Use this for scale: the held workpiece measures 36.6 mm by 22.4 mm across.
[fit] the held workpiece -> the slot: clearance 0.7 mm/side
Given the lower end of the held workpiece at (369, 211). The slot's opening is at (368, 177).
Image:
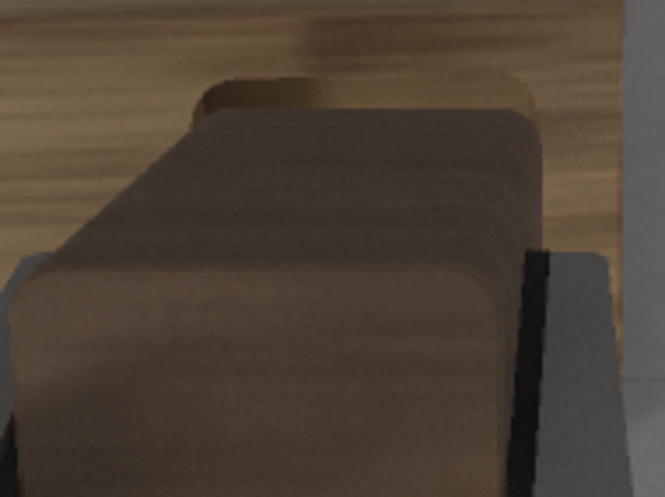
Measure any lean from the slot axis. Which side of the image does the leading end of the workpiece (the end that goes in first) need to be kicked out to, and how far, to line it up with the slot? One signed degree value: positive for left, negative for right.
8.9°
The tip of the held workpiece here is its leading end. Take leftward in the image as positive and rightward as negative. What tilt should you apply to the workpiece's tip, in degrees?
8.9°
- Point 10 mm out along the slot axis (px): (367, 207)
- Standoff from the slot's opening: 12 mm
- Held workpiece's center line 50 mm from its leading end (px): (258, 407)
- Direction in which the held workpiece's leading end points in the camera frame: [0.00, -0.14, 0.99]
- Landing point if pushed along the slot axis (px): (369, 175)
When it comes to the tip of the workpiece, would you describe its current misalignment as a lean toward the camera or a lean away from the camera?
Away
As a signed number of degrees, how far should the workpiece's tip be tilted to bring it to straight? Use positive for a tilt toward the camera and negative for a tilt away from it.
+2.3°
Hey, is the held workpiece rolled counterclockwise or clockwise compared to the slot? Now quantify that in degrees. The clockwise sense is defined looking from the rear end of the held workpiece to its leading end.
0.0 degrees
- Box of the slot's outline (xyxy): [189, 68, 537, 286]
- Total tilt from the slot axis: 9.2 degrees
